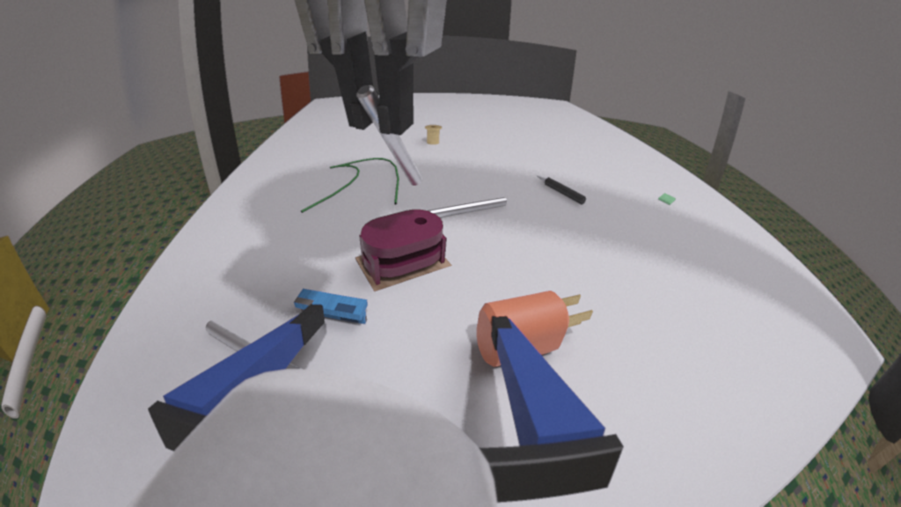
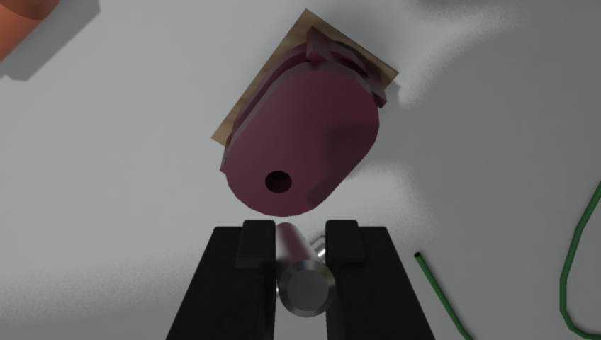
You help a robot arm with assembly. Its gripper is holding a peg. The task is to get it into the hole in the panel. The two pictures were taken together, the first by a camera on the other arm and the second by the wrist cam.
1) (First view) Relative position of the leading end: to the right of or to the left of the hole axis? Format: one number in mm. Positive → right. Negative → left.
-3.5

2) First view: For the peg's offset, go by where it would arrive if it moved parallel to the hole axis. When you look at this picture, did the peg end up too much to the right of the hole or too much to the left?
left

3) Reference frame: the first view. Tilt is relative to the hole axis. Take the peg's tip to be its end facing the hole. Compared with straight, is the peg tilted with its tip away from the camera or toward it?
It's tilted with its tip away from the camera.

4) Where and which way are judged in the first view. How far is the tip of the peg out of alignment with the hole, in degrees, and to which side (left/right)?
18 degrees, right

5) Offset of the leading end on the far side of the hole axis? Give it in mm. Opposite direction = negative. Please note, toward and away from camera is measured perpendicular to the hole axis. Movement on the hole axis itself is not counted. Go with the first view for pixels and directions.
-0.3
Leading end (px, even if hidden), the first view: [416, 181]
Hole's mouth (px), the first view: [420, 220]
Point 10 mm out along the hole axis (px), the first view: [421, 208]
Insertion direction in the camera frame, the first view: [-0.08, 0.77, 0.64]
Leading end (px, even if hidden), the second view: [285, 237]
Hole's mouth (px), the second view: [278, 182]
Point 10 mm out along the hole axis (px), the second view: [277, 200]
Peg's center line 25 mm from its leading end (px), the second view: [289, 247]
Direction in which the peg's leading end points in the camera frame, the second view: [-0.07, 0.02, 1.00]
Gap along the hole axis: 29.8 mm
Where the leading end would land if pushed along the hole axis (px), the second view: [287, 177]
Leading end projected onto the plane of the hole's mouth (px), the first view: [415, 221]

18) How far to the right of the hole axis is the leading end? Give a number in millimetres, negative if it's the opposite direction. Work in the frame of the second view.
2.9
